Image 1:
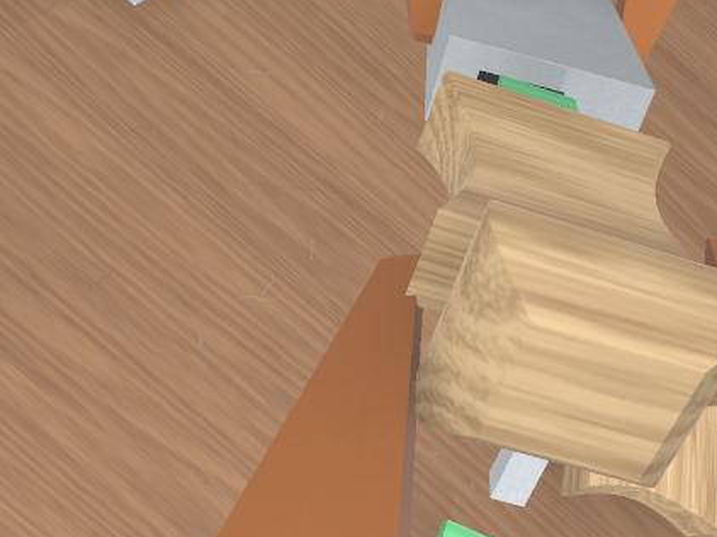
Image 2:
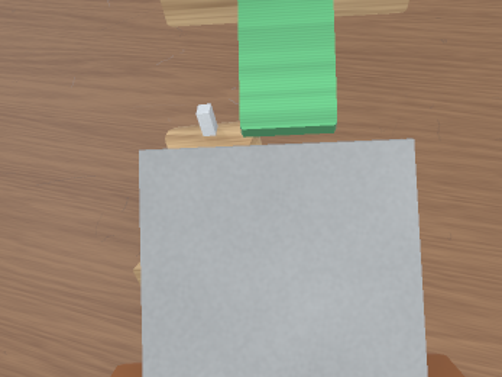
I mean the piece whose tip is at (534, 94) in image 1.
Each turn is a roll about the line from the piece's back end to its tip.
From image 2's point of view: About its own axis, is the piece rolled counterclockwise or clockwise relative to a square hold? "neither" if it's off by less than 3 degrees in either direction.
Counterclockwise

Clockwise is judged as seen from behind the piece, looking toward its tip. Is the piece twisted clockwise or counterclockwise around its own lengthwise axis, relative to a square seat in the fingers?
Clockwise
